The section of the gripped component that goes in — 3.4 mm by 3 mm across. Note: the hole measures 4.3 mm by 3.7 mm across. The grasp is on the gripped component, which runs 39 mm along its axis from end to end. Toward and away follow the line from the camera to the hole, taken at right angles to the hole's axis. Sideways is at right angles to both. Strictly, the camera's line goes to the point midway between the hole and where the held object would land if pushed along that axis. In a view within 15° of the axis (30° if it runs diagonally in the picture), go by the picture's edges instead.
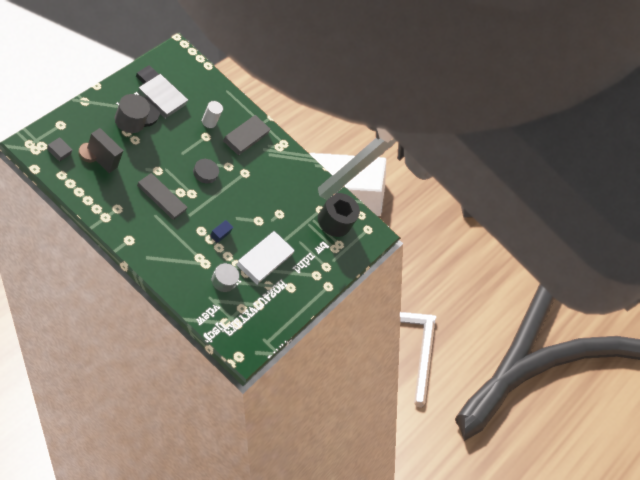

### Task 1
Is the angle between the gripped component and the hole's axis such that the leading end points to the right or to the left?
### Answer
Left
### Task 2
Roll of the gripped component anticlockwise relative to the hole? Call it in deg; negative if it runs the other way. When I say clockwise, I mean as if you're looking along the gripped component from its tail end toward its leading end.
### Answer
-4
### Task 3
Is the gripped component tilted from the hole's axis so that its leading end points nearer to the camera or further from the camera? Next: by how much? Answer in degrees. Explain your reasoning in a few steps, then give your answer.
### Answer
Leading end at x=324, y=192
20 mm back along its center line: x=377, y=147
If it were straight, that would be at x=361, y=132
The difference has a component of 2.8 px nearer to the camera
At about 3.98 px/mm, that's 2.8 / 3.98 = 0.7 mm
Its tail end leans asin(0.7 / 20) = 2° that way, so its leading end points further from the camera
Answer: 2° further
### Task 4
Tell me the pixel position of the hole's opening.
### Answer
x=343, y=208
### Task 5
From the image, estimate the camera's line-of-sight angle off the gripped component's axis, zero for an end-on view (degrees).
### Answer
40
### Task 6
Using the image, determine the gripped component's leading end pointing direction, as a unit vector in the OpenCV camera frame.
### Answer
[-0.48, 0.38, 0.79]
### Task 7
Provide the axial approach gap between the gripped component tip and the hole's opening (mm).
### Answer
3.4
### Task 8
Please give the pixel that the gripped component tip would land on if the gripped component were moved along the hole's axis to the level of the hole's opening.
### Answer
x=318, y=202
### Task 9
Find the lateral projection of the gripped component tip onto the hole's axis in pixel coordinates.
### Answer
x=349, y=198
